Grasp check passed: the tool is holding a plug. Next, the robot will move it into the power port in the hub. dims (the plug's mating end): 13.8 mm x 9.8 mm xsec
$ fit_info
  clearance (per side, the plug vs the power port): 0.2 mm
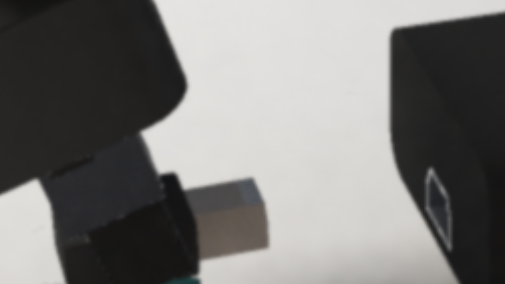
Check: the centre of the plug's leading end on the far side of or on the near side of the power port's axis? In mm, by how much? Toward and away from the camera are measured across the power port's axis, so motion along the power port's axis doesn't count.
far side, 0.5 mm
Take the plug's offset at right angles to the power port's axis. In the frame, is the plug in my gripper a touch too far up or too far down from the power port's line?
up
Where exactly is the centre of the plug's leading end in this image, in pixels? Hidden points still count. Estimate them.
(260,209)
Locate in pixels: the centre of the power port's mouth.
(438,205)
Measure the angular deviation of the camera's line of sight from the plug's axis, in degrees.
80 degrees
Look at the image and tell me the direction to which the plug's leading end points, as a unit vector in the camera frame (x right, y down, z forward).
[0.97, -0.14, 0.17]
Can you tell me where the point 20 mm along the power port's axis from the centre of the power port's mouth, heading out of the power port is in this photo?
(346,220)
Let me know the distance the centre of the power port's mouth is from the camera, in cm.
45.1 cm
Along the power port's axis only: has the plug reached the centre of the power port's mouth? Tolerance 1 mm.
no
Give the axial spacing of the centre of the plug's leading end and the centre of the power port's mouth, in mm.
37.5 mm
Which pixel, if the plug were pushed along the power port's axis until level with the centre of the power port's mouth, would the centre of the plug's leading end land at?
(433,181)
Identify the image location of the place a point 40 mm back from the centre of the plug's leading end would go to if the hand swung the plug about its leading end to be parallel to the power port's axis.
(70,240)
